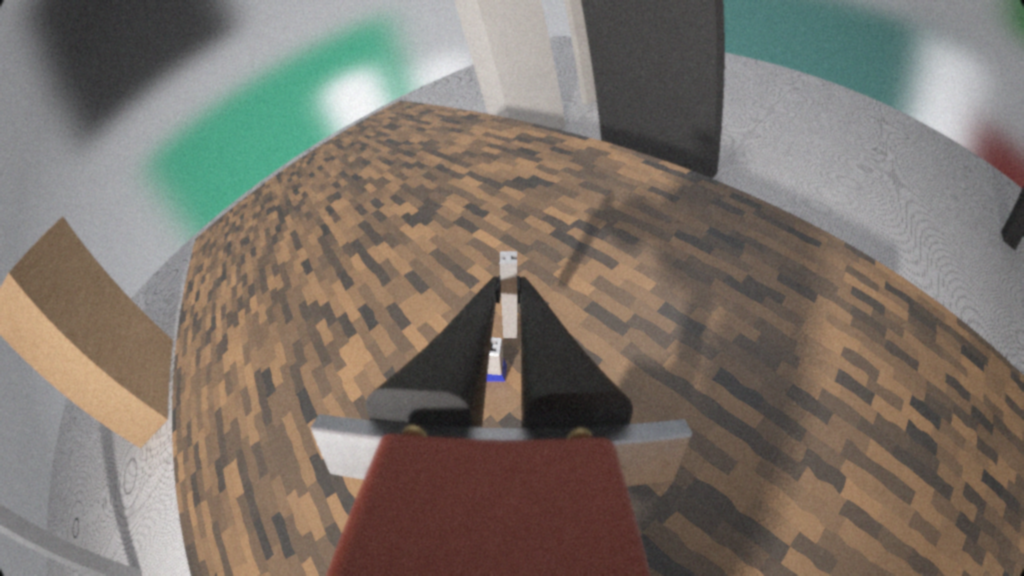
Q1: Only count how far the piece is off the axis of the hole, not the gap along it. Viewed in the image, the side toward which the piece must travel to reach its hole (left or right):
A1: Left
